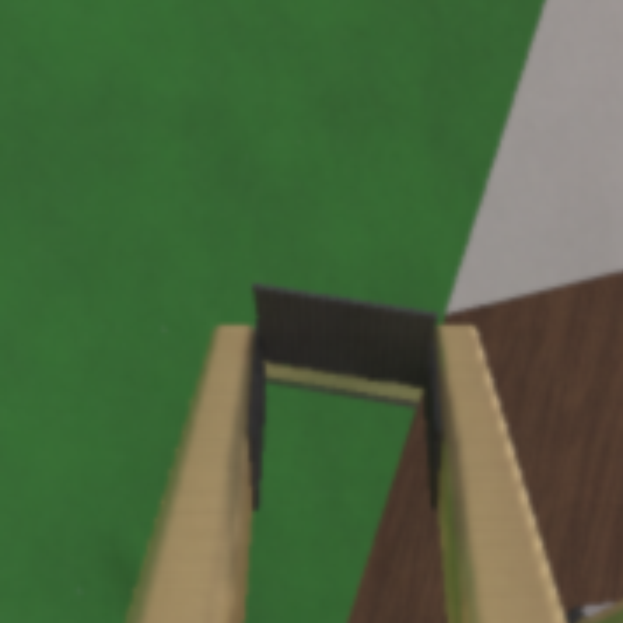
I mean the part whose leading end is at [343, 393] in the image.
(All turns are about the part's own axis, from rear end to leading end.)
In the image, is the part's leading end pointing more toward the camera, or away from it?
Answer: away

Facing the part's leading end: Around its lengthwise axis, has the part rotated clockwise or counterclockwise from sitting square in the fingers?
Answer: counterclockwise

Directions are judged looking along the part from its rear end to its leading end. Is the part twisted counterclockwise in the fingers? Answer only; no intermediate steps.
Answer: no
